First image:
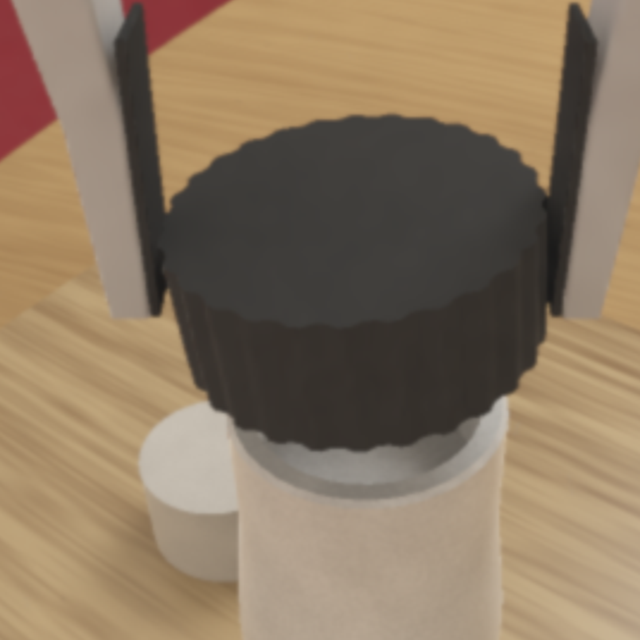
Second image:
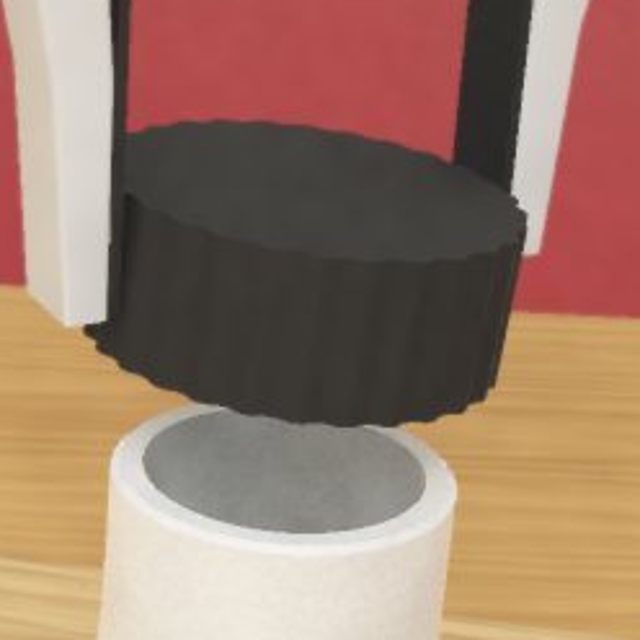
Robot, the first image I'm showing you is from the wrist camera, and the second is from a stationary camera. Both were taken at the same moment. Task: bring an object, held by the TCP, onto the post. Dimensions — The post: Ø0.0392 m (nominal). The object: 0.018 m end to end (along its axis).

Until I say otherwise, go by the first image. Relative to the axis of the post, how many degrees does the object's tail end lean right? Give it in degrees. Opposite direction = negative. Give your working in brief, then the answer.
Bottom at (364,323)
10 mm back along its center line: (356,259)
If it were straight, that would be at (363,259)
The difference has a component of 6.6 px left
At about 8.18 px/mm, that's 6.6 / 8.18 = 0.8 mm
Its tail end leans asin(0.8 / 10) = 5° that way, so its bottom points right
Answer: -5
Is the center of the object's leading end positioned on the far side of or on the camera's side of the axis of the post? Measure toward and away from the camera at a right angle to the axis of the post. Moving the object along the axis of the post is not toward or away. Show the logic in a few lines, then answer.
The first image: bottom at (364,323), post at (366,399)
The second image: bottom at (288,342), post at (284,467)
Let g be the gap along the axis, d the offset away from the first image's camera, and s the offset to the right in the first image
s ≈ -0.1 mm
In the first image it looks 9.7 mm out along the axis: 0.74 g + 0.67 d = 9.7
In the second image it looks 13.8 mm out along the axis: 0.9 g - 0.37 d - 0.22 s = 13.8
Solving: g = 14.6 mm, d = -1.7 mm
Answer: camera's side
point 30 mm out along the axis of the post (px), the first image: (363,215)
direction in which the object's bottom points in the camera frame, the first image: [0.10, 0.75, 0.65]
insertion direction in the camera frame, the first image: [0.02, 0.75, 0.66]
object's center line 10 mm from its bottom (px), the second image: (302,256)
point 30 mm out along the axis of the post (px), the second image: (307,215)
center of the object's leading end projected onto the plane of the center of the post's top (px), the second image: (277,461)
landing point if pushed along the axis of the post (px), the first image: (366,407)
